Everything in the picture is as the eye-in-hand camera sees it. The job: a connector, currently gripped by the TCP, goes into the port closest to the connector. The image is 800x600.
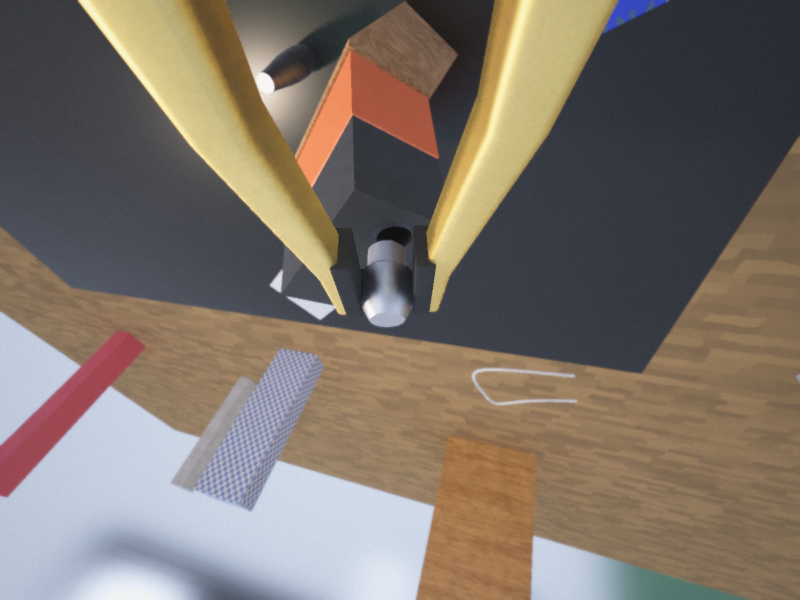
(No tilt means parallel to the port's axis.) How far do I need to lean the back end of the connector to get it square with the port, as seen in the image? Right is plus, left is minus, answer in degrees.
3°
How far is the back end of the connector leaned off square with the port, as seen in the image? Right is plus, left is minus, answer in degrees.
-3°
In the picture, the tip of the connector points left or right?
right
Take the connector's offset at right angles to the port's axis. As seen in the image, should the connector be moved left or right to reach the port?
Right
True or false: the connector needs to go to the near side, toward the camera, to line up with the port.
False
